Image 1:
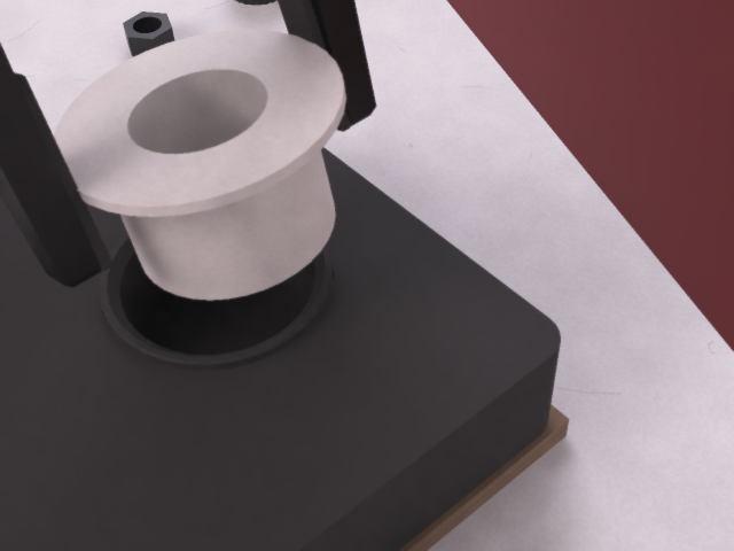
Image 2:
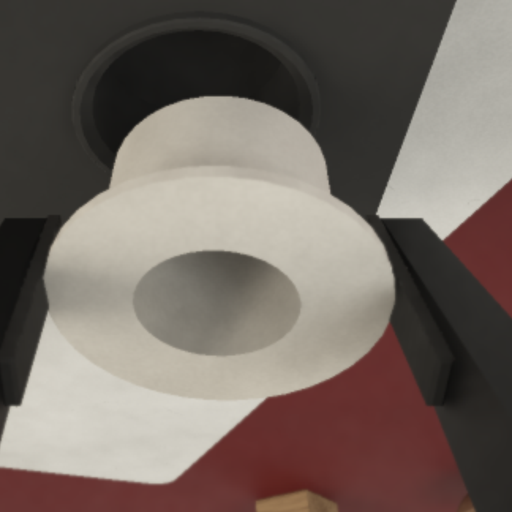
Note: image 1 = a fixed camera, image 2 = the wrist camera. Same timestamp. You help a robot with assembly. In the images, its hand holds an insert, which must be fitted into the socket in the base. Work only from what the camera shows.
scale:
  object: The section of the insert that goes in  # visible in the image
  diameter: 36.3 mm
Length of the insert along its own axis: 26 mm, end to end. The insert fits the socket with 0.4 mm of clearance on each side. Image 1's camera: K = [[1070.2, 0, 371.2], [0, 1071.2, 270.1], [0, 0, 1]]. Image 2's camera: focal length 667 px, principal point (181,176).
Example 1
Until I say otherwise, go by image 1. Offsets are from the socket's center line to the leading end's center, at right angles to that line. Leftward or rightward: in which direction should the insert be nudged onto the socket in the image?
Leftward
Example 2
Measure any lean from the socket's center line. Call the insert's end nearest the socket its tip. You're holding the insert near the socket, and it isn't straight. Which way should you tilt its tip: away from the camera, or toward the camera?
away
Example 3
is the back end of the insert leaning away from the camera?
yes
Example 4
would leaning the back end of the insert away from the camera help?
no
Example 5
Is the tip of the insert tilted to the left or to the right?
The tip is tilted to the right.
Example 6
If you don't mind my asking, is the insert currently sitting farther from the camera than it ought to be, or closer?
closer
